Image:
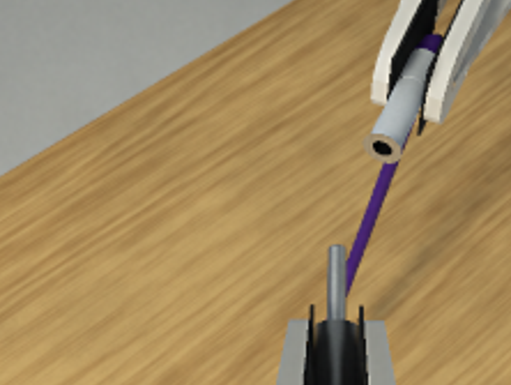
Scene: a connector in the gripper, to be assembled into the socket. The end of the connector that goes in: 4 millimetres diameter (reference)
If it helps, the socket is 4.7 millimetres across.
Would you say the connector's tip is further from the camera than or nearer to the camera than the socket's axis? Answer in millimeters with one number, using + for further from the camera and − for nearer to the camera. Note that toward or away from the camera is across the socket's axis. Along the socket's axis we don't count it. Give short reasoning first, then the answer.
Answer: Tip at (337, 246), socket at (382, 148)
Gap along the axis ≈ 26.5 mm
Pushed straight in, it lands at (381, 156)
Its miss has a component of 7.3 px further from the camera
Scale that way ≈ 2.8 px/mm
Offset = 7.3 / 2.8 = 2.6 mm
So: 2.6
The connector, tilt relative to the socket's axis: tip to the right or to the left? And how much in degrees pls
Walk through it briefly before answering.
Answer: Tip at (337, 246)
20 mm back along its center line: (336, 336)
If it were straight, that would be at (299, 323)
The difference has a component of 38.6 px to the right
At about 5.0 px/mm, that's 38.6 / 5.0 = 7.7 mm
Its rear end leans asin(7.7 / 20) = 23° that way, so its tip points to the left
So: 23° left
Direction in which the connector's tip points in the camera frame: [0.02, -0.91, 0.42]
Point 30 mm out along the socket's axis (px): (331, 252)
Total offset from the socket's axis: 2.7 mm
